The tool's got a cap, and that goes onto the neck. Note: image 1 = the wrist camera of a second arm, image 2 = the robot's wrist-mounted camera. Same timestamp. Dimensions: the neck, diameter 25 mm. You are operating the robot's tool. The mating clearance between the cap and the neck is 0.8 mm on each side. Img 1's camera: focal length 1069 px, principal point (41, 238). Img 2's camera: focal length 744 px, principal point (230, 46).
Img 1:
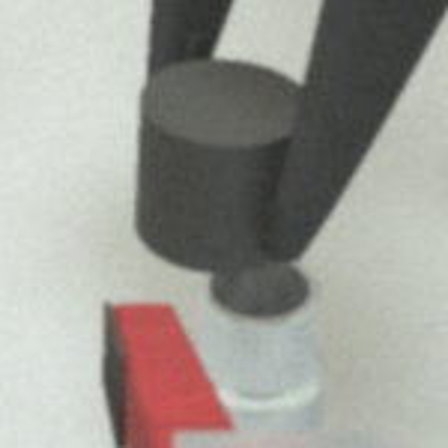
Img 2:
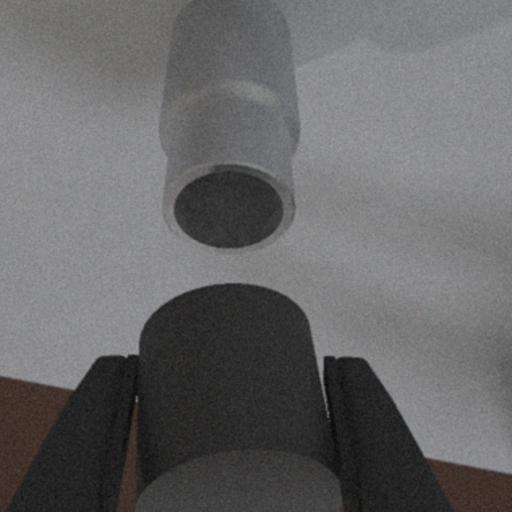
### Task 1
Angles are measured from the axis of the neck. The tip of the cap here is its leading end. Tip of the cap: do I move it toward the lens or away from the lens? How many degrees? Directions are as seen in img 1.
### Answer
Toward the lens, 3°

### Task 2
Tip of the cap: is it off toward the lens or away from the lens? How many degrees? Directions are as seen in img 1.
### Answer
Away from the lens, 3°

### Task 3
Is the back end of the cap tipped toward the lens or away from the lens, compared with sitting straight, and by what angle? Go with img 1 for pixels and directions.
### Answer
Toward the lens, 3°

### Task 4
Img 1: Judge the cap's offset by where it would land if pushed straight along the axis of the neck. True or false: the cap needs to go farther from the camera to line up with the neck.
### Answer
True

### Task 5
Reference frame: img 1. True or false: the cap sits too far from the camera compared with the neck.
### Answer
False

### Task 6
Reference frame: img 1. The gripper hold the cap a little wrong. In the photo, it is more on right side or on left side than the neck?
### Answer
Left side

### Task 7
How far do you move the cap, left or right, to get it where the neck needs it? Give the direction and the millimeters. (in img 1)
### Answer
9.4 mm right

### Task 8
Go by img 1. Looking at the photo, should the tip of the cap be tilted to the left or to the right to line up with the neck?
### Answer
To the right.

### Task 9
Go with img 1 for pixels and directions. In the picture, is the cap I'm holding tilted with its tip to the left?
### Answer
Yes
